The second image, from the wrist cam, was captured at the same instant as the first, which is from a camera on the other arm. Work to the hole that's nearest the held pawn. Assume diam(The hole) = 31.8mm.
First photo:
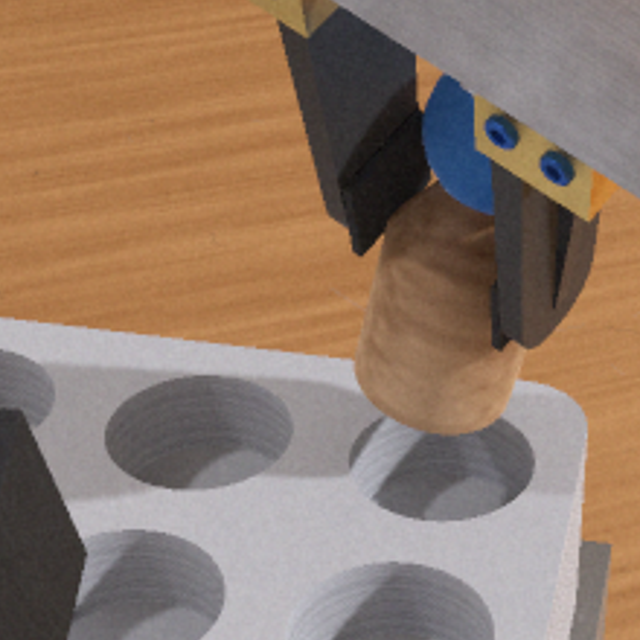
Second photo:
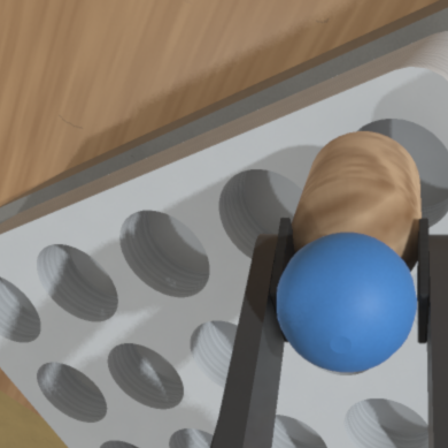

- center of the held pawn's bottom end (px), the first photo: [432, 377]
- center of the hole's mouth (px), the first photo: [442, 460]
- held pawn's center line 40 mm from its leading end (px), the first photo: [487, 191]
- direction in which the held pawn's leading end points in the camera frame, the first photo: [-0.29, 0.62, 0.73]
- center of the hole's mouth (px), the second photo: [397, 178]
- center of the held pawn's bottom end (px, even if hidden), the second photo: [364, 184]
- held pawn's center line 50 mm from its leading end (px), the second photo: [347, 299]
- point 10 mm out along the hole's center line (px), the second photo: [386, 194]
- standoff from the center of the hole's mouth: 13.3 mm
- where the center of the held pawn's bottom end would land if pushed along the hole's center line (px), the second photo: [380, 164]
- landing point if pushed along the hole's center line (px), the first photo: [433, 440]
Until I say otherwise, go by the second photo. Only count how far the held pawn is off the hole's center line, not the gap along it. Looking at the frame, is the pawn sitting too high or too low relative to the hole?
Too high
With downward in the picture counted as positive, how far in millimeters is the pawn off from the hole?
-3.6 mm
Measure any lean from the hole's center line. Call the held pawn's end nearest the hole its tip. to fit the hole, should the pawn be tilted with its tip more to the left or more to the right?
right
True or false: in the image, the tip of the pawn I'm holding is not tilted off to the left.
False
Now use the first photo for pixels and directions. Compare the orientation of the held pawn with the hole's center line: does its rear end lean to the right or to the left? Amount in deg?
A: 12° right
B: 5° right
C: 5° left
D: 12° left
A
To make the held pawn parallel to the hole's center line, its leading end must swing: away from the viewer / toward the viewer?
toward
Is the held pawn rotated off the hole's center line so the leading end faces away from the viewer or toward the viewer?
away
